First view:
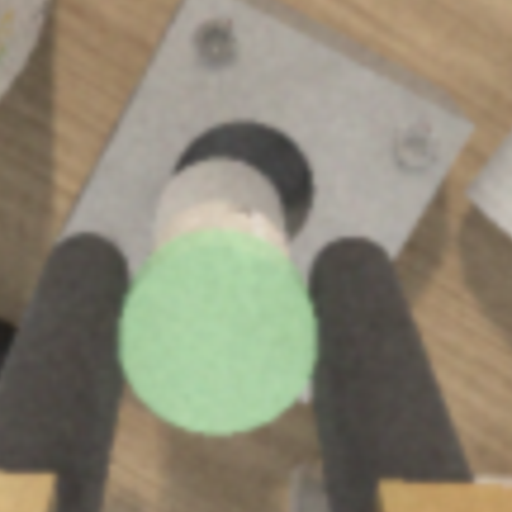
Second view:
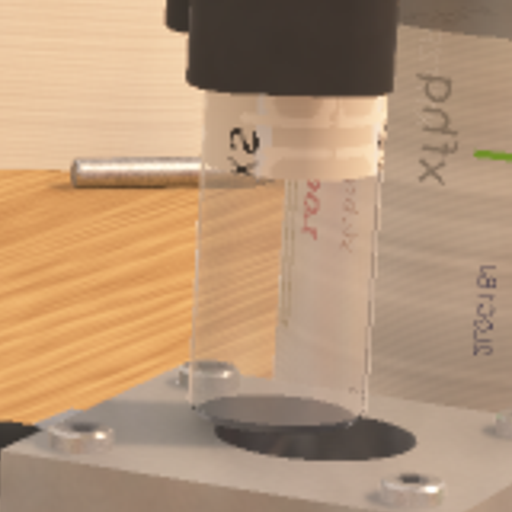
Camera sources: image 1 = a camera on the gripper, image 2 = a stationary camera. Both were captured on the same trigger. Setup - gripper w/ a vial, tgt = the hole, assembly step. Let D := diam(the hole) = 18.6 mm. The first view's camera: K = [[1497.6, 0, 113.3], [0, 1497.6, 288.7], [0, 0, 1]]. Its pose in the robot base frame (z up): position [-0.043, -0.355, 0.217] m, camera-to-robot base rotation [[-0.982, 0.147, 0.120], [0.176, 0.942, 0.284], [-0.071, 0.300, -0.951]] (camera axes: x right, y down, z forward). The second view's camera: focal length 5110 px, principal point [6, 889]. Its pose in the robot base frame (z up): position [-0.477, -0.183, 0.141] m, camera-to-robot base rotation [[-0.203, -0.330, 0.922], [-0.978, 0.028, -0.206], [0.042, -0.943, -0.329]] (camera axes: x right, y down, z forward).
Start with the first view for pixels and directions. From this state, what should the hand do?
Shift the vial 3 mm right and 3 mm up in the image. Then push it straight in.
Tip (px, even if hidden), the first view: [219, 219]
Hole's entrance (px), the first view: [242, 191]
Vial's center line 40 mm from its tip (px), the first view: [218, 317]
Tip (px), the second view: [276, 414]
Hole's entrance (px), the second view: [315, 435]
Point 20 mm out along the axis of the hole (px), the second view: [329, 220]
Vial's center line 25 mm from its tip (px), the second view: [292, 145]
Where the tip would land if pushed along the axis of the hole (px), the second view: [275, 426]
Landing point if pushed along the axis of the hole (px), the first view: [219, 216]
